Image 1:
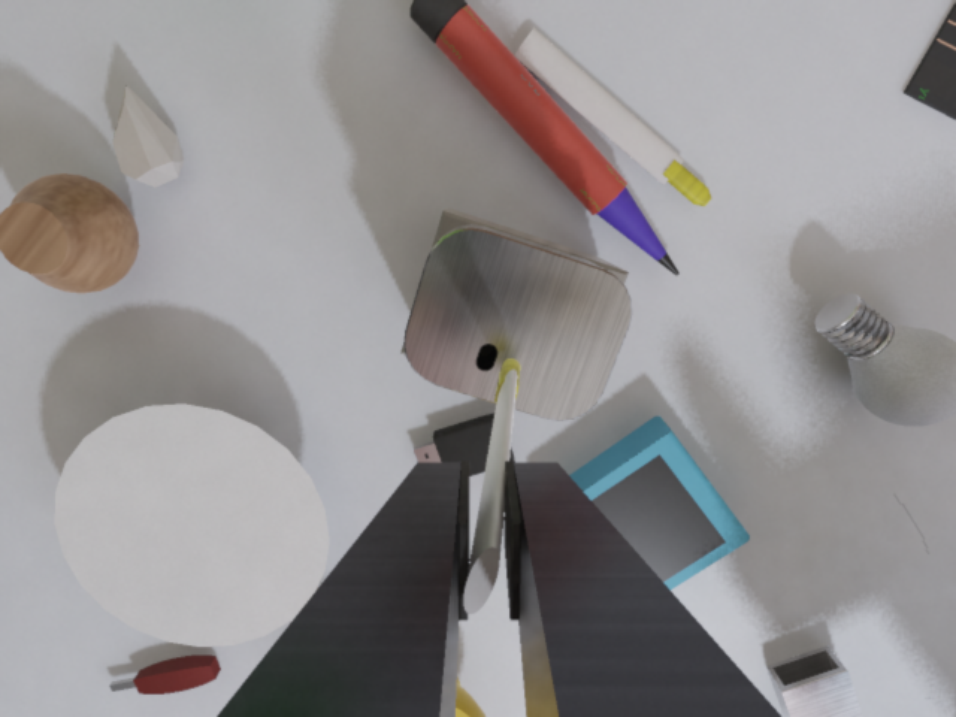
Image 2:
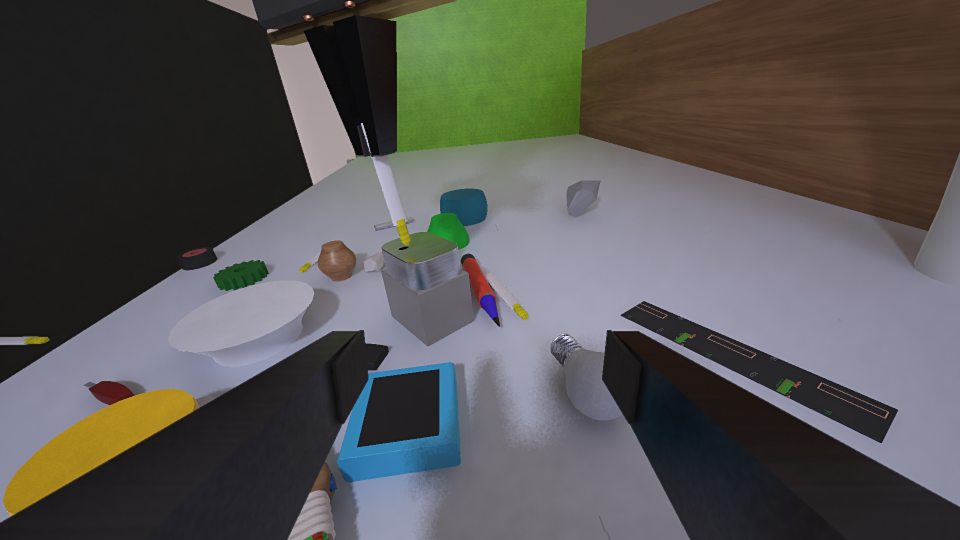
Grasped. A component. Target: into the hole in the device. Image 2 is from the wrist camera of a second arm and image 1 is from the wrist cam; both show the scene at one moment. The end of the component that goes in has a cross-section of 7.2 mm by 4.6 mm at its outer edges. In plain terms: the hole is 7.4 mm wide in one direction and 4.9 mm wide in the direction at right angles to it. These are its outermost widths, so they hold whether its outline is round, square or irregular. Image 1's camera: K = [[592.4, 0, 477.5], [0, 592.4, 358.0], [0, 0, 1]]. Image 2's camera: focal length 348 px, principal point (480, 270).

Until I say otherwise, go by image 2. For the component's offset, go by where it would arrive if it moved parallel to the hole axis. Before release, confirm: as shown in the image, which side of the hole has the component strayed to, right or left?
Right
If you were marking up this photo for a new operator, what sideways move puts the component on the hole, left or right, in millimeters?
Left, 3.0 mm
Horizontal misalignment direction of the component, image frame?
right
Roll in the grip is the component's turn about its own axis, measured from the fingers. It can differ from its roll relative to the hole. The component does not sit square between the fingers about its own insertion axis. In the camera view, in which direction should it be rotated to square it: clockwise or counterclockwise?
Counterclockwise
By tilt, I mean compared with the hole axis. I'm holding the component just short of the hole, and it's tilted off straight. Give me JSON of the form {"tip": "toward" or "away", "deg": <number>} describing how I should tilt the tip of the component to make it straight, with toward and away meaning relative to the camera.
{"tip": "away", "deg": 2}
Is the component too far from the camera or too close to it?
Too close to the camera, by 5.4 mm.
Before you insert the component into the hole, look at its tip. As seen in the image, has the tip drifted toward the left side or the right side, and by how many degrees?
The right side, 6 degrees
